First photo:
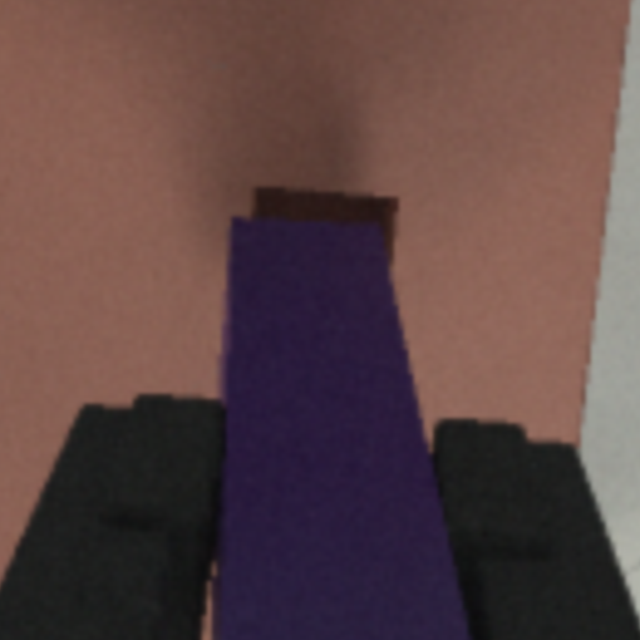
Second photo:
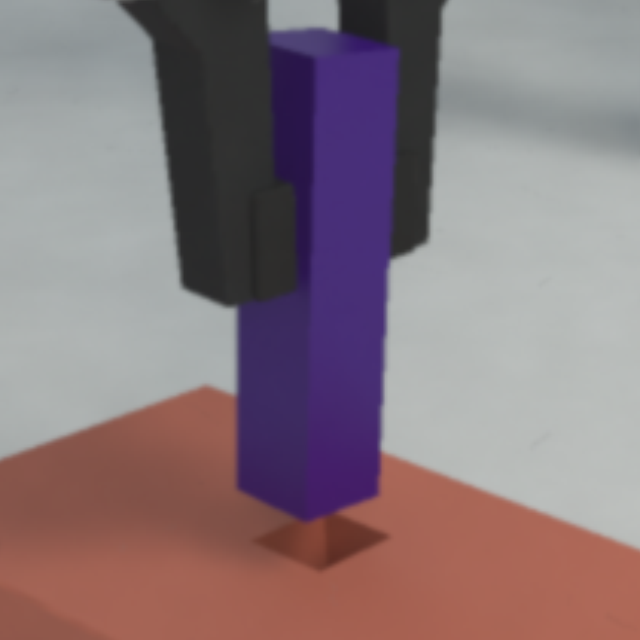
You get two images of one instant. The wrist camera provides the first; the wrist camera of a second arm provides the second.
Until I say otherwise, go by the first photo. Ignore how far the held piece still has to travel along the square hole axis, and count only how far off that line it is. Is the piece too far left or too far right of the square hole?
left
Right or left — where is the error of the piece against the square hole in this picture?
Left
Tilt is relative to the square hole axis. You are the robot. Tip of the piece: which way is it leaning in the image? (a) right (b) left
b
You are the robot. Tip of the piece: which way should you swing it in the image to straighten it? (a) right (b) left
a
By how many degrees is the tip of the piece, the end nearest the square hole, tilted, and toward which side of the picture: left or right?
4° to the left
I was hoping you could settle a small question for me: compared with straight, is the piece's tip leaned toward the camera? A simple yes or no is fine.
Yes
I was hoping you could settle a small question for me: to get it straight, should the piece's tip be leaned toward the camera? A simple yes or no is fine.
No
